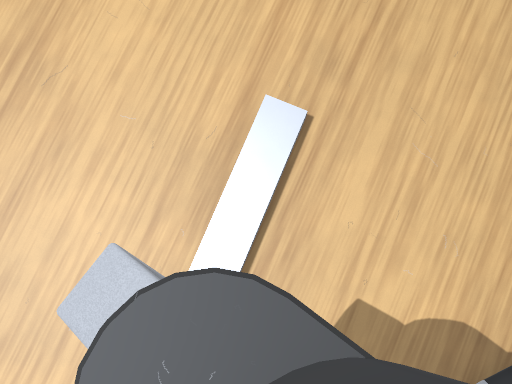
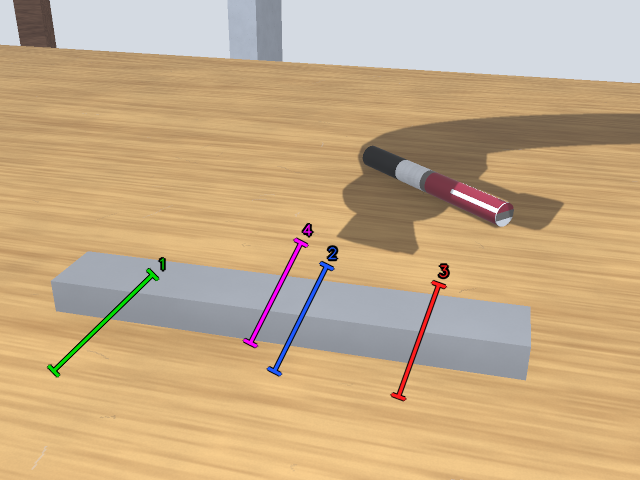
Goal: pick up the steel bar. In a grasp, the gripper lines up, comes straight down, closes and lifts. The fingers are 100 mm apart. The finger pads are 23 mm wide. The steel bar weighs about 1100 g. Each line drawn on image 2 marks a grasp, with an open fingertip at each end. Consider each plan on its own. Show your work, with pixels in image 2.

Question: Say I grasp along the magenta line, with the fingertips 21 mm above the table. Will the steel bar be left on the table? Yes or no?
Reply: Open fingertips: (250, 343) and (301, 242)
Way in: clear.
Between the pads: nothing. They close 3 mm short of it.
Answer: Yes

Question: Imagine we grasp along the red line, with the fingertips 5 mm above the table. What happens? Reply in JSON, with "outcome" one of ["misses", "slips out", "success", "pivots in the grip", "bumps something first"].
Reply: Open fingertips: (398, 396) and (438, 284)
Way in: clear.
The fingers overlap it by 12 mm from their tips.
Width at the pads: 35 mm
Once gripped, the pads press on it head-on.
Weight: about 1100 g
Center of mass: (283, 309), 67 mm horizontally from the middle of where it's gripped
That's more twist than the pads can resist.
Answer: {"outcome": "pivots in the grip"}
